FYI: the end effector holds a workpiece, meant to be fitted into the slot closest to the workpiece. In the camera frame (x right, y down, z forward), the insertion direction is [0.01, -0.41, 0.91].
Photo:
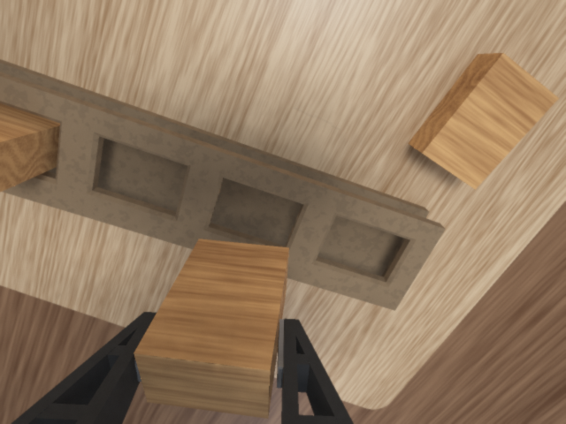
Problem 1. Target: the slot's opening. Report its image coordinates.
(255, 217)
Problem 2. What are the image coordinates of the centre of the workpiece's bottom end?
(244, 265)
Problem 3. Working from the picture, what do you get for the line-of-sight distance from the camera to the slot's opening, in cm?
13.7 cm
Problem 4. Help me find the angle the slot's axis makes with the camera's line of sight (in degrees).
25
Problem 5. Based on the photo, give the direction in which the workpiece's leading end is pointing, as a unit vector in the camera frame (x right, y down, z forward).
[0.11, -0.50, 0.86]
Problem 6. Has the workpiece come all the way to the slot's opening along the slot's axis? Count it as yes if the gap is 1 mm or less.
no
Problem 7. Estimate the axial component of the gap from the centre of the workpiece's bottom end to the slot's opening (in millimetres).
32.1
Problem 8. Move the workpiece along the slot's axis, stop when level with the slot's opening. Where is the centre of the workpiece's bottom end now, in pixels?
(253, 221)
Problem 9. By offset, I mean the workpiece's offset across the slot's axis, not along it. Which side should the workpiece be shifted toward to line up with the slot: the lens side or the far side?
the lens side
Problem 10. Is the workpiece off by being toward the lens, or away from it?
Away from the lens, 2.1 mm.
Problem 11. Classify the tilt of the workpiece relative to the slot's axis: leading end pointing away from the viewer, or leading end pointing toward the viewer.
toward
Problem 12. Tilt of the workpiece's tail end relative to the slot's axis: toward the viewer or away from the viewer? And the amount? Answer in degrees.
7 deg away
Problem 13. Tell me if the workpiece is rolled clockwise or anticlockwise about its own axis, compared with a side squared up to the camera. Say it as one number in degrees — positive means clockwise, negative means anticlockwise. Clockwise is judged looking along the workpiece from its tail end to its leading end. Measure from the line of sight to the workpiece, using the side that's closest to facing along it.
-15
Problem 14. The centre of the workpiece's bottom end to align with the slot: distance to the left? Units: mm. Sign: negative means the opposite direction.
-0.3
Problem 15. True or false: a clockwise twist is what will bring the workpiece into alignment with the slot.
True
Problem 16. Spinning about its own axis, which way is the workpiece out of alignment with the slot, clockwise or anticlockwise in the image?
It's out anticlockwise.
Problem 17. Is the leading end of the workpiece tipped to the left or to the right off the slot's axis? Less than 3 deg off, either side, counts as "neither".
right
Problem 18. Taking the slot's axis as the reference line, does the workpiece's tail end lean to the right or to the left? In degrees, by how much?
4 deg left
